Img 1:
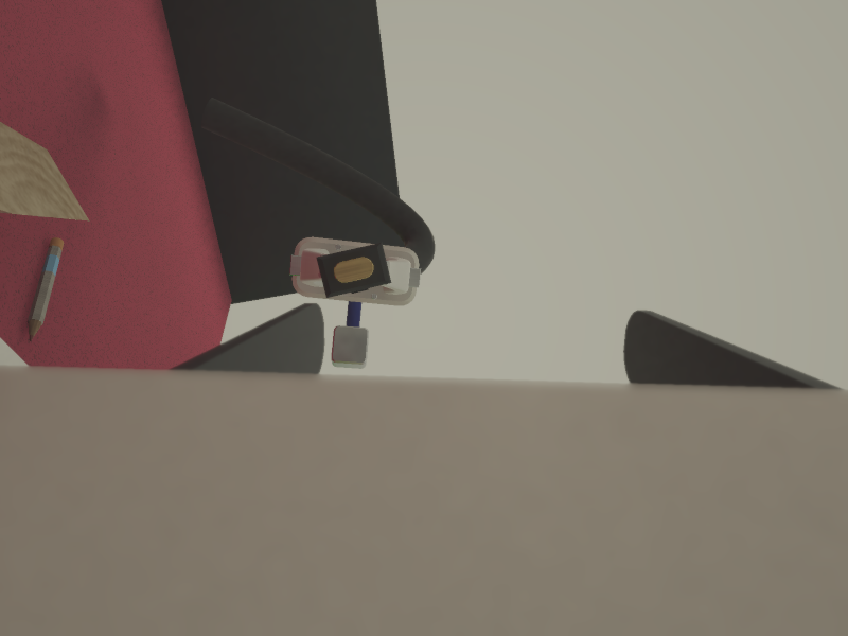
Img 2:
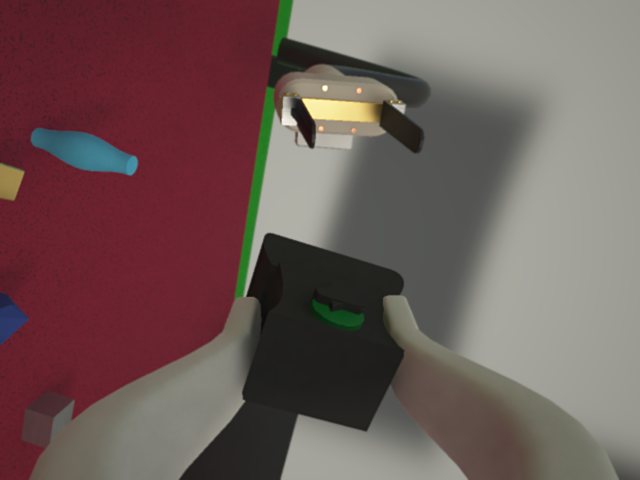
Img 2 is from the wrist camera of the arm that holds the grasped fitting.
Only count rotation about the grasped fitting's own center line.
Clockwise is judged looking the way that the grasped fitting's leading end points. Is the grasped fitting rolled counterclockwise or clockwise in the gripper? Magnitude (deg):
Clockwise, 19.0°
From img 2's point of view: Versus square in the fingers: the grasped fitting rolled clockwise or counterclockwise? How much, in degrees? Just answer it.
Clockwise, 19.0°
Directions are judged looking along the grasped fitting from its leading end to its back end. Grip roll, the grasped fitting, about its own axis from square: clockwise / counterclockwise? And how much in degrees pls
Counterclockwise, 19.0°
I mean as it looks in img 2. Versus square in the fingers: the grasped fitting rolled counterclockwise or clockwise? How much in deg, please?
Clockwise, 19.0°
